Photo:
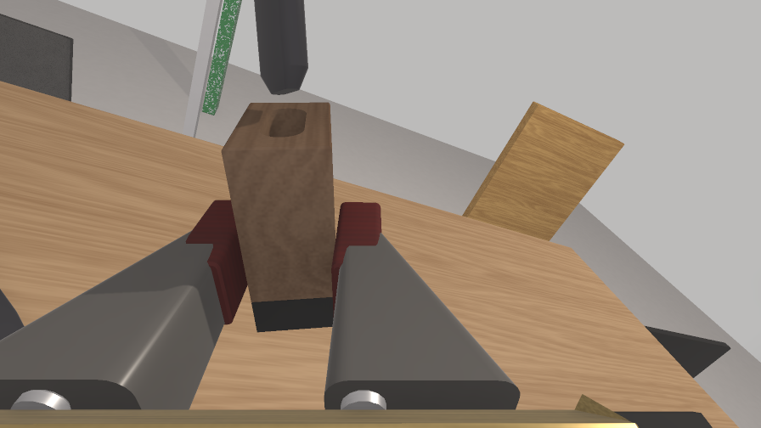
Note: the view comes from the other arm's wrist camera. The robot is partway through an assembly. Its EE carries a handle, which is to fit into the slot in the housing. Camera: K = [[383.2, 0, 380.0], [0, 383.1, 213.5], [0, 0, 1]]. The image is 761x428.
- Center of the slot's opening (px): x=284, y=121
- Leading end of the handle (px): x=284, y=91
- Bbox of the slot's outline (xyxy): [260, 108, 306, 137]
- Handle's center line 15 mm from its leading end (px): x=279, y=17
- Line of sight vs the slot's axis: 72°
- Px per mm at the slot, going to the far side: 1.5
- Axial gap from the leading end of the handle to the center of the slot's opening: 4.5 mm
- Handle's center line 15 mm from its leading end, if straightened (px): x=277, y=13
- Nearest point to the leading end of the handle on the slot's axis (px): x=282, y=99
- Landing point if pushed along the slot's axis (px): x=286, y=112
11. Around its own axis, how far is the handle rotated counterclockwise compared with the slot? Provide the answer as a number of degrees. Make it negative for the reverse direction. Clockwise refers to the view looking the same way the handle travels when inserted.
33
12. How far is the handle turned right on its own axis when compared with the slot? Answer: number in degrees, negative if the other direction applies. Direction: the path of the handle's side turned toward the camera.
33
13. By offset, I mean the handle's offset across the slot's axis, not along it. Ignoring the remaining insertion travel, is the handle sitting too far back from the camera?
Yes.
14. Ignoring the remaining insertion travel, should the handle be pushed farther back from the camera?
No.
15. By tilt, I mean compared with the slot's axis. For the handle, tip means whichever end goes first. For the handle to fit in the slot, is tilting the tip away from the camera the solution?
Yes
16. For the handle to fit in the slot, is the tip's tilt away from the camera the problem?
No
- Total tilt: 22°
